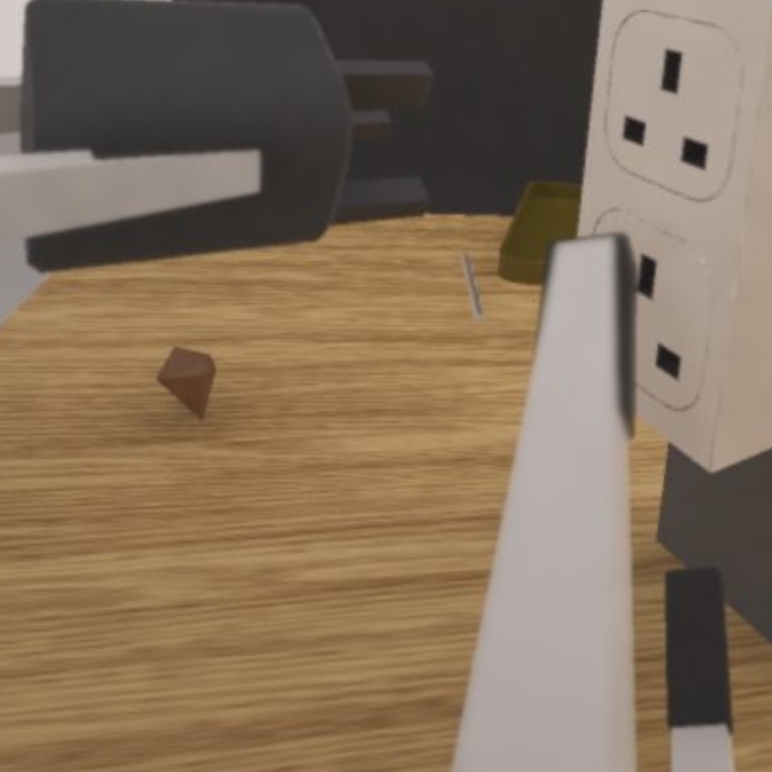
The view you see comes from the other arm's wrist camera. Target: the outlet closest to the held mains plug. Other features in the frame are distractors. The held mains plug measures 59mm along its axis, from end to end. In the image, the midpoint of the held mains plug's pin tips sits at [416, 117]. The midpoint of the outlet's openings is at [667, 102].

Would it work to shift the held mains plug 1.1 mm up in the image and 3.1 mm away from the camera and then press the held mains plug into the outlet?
No. Swing the held mains plug's tail end 3 degrees toward the camera, pivoting on its tip. Twist it 26 degrees counterclockwise, as seen from its tail end. Then make that move, and slide it straight in.
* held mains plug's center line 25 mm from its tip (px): [275, 122]
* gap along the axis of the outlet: 65.2 mm
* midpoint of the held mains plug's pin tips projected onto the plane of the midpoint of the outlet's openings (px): [676, 106]
